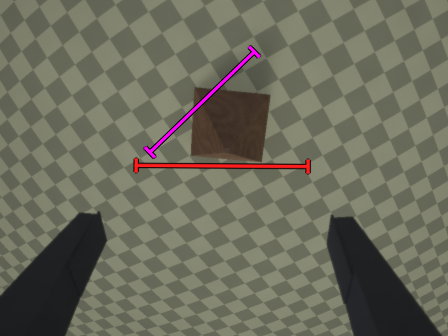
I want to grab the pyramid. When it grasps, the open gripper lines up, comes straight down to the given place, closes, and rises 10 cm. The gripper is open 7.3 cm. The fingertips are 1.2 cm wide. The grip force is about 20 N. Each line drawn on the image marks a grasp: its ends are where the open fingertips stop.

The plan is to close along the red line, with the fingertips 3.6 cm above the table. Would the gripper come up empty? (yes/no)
yes
